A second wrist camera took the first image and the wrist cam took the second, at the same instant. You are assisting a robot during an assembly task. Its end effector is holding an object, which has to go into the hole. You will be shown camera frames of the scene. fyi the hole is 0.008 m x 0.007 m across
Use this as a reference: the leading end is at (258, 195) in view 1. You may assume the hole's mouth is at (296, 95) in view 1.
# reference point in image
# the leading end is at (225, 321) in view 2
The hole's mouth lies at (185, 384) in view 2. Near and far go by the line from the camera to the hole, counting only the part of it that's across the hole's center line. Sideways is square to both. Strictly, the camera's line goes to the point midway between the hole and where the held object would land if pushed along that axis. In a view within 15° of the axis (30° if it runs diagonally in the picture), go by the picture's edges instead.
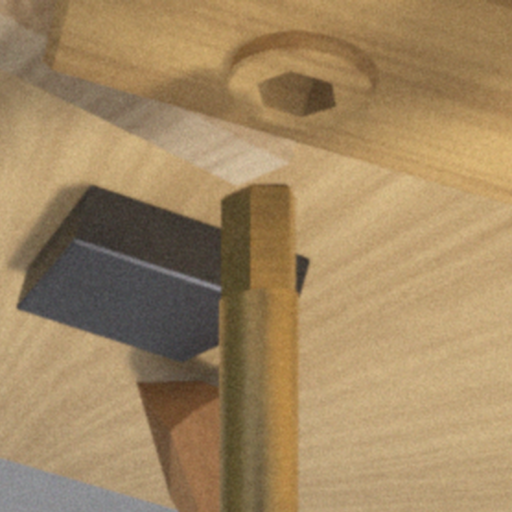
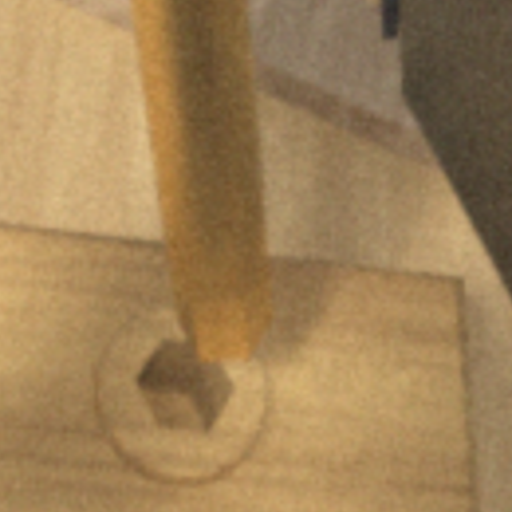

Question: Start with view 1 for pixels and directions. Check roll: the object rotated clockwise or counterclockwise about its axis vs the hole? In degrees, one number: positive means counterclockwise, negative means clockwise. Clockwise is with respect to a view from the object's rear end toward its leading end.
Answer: 0
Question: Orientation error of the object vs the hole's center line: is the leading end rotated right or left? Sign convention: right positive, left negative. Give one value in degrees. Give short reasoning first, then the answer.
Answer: Leading end at (258, 195)
20 mm back along its center line: (258, 402)
If it were straight, that would be at (199, 394)
The difference has a component of 58.8 px right
At about 10.67 px/mm, that's 58.8 / 10.67 = 5.5 mm
Its rear end leans asin(5.5 / 20) = 16° that way, so its leading end points left
Answer: -16
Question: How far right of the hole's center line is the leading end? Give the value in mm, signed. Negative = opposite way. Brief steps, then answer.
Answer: Leading end at (258, 195), hole at (296, 95)
Gap along the axis ≈ 10.2 mm
Pushed straight in, it lands at (288, 92)
Its miss has a component of 8.3 px left
Scale that way ≈ 10.72 px/mm
Offset = 8.3 / 10.72 = 0.8 mm
Answer: -0.8
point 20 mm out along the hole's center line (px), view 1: (237, 295)
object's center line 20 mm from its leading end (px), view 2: (209, 180)
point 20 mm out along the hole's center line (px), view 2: (245, 254)
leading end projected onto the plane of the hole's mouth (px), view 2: (195, 386)
